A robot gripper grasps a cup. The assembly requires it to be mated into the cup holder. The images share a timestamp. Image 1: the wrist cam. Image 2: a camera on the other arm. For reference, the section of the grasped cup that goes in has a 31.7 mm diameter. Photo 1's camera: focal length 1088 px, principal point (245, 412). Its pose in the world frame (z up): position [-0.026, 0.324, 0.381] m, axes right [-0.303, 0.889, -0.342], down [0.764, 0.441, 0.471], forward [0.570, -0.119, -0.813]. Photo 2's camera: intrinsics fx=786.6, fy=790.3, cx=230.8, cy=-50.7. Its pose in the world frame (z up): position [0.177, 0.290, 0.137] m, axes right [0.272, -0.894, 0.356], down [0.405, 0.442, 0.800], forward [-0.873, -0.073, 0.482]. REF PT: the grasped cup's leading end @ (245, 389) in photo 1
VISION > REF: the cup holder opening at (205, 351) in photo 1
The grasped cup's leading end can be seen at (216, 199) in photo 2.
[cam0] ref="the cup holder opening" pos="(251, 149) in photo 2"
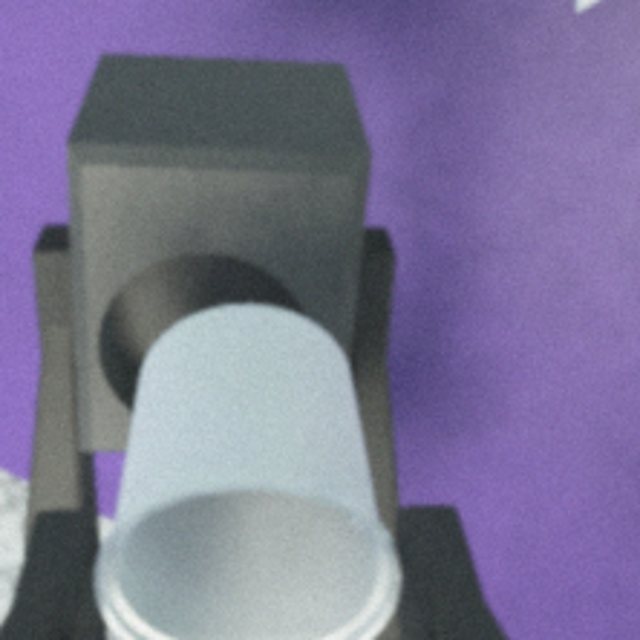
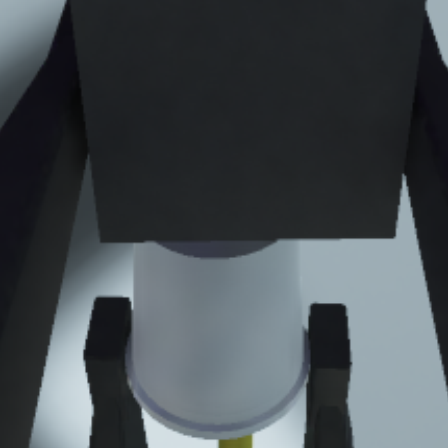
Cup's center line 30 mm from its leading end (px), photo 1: (247, 540)
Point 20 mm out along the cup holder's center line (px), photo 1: (201, 418)
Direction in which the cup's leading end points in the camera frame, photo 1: [-0.01, -0.67, 0.74]
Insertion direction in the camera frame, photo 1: [-0.01, -0.54, 0.84]
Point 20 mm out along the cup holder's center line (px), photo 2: (250, 228)
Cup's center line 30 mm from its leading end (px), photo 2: (217, 323)
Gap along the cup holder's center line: 13.9 mm
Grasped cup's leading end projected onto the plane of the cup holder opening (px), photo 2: (215, 144)
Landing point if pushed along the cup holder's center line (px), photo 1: (245, 344)
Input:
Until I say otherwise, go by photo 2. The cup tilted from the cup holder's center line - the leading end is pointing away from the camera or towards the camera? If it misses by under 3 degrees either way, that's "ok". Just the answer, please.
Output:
Away
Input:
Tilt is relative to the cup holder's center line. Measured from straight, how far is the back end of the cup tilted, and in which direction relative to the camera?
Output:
9°, toward the camera
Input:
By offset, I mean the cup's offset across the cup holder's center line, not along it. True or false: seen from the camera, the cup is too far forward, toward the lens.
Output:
False
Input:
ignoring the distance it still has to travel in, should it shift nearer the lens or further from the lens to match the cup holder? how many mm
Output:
nearer the lens, 1.4 mm
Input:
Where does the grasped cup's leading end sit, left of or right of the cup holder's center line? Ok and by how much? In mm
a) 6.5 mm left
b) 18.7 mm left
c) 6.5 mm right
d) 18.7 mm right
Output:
a
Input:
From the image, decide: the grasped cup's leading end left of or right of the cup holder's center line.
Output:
Left
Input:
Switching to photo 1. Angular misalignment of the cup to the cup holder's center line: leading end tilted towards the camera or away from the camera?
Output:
Towards
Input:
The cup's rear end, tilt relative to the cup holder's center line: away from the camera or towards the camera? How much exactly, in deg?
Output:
Away, 9 degrees
